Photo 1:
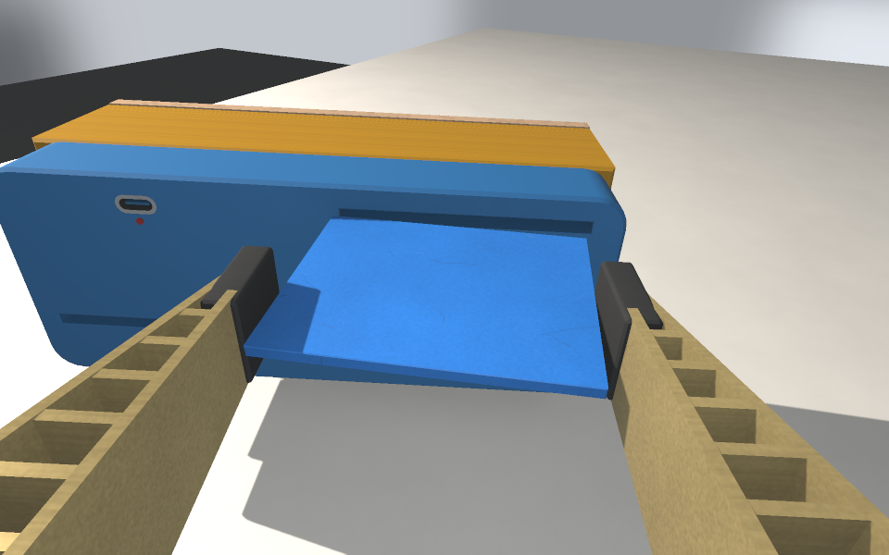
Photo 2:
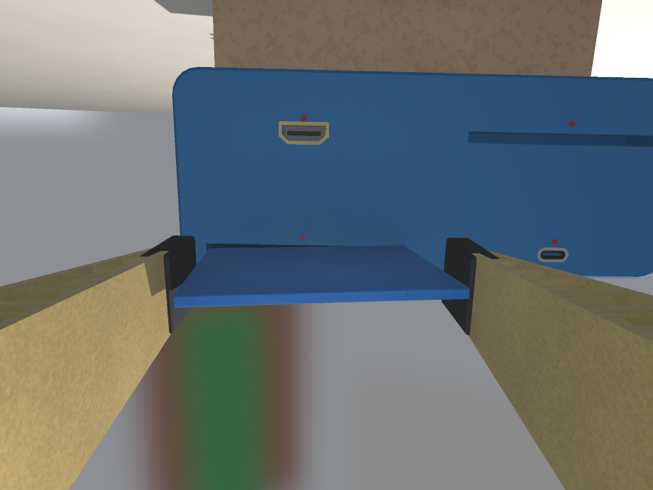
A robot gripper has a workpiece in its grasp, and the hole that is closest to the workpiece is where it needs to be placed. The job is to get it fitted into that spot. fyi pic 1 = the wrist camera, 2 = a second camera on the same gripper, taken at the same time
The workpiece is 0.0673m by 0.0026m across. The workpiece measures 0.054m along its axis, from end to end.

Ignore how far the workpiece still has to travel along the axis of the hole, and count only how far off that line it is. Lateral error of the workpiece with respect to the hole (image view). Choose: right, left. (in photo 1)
Left
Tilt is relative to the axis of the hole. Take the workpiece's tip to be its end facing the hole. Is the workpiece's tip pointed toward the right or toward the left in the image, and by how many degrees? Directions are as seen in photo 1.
Toward the right, 6°
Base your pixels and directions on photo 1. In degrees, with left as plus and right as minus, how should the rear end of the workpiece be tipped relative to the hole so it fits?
-6°
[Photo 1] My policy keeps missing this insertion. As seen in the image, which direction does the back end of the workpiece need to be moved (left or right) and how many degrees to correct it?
Right, 6 degrees
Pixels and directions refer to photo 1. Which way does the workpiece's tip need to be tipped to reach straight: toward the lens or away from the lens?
Away from the lens, by 3°.
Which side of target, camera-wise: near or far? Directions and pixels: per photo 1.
Far.
